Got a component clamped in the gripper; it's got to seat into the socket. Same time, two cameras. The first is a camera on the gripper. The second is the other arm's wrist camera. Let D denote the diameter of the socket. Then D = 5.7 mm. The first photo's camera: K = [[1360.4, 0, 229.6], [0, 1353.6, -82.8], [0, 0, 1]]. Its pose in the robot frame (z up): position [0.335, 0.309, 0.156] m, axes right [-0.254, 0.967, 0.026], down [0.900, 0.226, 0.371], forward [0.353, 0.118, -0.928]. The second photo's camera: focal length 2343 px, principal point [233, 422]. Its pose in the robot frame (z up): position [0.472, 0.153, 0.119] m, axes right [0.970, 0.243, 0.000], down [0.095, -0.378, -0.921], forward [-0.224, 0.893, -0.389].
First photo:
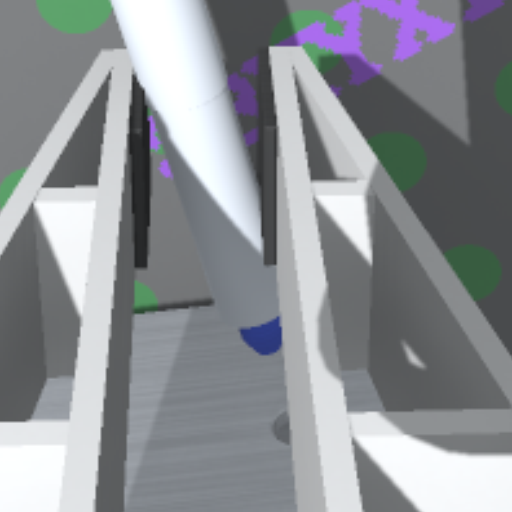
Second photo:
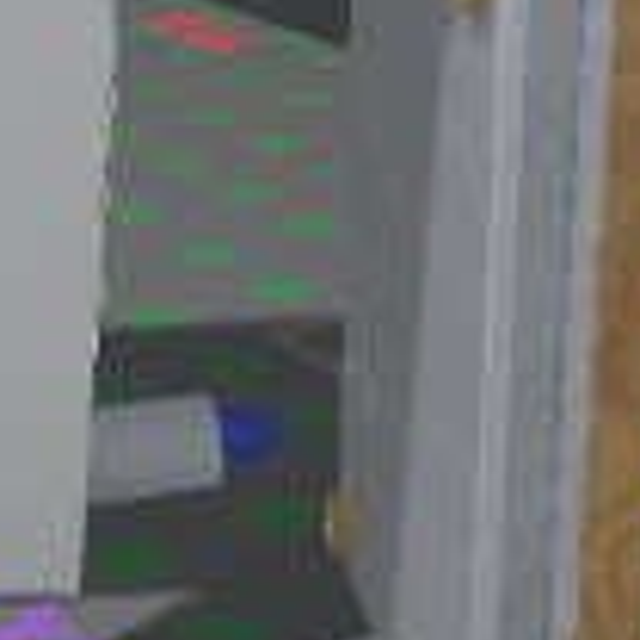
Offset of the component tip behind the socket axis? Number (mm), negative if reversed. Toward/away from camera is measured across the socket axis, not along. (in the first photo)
2

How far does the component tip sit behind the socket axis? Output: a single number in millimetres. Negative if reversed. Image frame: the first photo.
2

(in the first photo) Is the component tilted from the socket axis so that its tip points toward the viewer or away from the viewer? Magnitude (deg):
Toward, 2.2°
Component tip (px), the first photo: [268, 346]
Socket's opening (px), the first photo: [298, 424]
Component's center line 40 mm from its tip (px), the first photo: [166, 25]
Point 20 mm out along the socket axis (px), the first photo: [278, 275]
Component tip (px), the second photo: [274, 430]
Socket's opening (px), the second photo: [370, 392]
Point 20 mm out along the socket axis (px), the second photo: [151, 404]
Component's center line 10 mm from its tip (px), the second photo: [166, 446]
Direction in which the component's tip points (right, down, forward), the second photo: [0.96, -0.14, 0.24]
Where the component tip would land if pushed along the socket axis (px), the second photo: [374, 425]
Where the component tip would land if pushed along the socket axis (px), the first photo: [278, 411]

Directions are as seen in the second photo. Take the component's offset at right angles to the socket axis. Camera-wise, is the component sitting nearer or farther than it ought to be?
nearer

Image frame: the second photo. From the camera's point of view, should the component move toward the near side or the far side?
Toward the far side.
